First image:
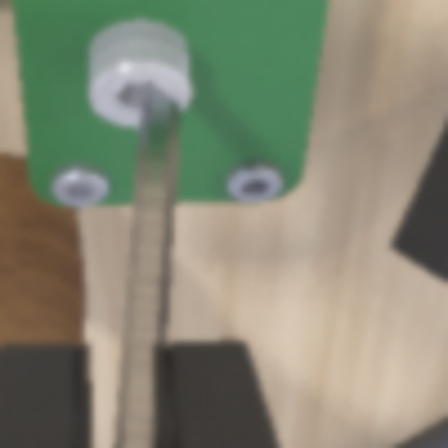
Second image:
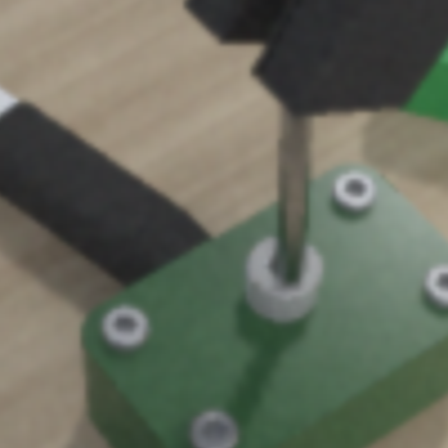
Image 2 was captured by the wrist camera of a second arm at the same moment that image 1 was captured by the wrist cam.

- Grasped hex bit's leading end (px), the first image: (161, 104)
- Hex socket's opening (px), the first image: (140, 98)
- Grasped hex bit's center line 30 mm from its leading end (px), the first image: (140, 397)
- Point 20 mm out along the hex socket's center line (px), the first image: (148, 282)
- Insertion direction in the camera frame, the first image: [-0.01, -0.73, 0.69]
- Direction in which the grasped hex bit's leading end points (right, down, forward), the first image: [0.09, -0.72, 0.69]
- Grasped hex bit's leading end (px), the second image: (290, 276)
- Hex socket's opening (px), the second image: (284, 264)
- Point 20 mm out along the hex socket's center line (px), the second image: (298, 161)
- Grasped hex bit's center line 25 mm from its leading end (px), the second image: (296, 131)
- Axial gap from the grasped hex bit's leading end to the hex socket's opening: 0.3 mm
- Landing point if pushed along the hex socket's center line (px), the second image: (290, 277)
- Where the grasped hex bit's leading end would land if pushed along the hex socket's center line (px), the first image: (161, 102)
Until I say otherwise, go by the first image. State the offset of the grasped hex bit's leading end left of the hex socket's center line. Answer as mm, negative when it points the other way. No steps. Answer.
-2.0
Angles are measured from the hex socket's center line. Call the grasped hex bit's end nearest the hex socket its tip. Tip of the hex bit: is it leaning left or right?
Right.
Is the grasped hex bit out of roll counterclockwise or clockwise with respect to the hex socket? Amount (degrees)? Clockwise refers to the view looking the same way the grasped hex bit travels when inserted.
Can't tell exactly from this view: probably between 17° clockwise and 21° counterclockwise. A closer look or another angle would help.
